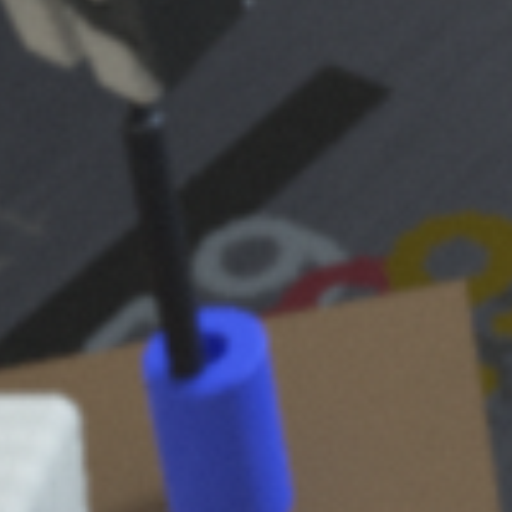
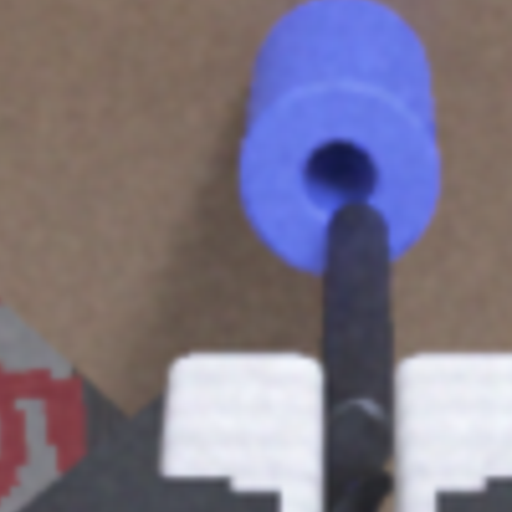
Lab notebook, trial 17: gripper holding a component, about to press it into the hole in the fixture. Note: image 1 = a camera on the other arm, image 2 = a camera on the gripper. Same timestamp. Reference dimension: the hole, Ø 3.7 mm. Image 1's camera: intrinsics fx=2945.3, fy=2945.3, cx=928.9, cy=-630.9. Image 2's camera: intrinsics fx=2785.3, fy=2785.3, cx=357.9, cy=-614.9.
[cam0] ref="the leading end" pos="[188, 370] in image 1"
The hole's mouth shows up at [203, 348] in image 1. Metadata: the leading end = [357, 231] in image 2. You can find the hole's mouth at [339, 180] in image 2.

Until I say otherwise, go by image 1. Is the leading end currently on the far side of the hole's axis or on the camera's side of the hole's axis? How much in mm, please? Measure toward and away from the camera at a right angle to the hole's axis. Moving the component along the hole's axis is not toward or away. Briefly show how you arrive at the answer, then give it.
Image 1: leading end at [188, 370], hole at [203, 348]
Image 2: leading end at [357, 231], hole at [339, 180]
Let g be the gap along the axis, d the offset away from image 1's camera, and s the offset to the right in image 1
s ≈ -1.4 mm
In image 1 it looks -1.3 mm out along the axis: 0.75 g + 0.66 d = -1.3
In image 2 it looks 1.0 mm across the axis (right is positive): -0.82 d + 0.58 s = 1.0
Solving: g = 0.2 mm, d = -2.2 mm
Answer: camera's side, 2.2 mm
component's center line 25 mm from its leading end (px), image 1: [141, 122]
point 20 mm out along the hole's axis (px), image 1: [167, 153]
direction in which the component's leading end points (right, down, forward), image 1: [0.04, 0.91, 0.42]
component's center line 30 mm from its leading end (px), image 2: [357, 487]
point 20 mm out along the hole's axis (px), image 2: [335, 327]
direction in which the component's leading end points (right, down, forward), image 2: [0.00, -0.02, 1.00]
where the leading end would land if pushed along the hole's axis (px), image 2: [357, 230]
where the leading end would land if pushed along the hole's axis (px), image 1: [188, 372]
